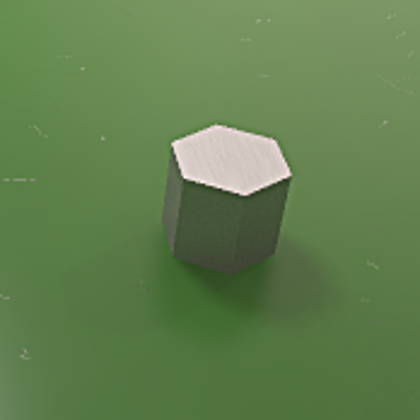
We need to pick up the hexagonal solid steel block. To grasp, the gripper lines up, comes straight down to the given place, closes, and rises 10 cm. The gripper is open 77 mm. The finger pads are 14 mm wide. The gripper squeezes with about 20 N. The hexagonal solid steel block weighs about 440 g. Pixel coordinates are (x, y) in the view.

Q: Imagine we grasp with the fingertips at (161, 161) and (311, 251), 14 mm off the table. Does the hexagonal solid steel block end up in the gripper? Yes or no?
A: Yes
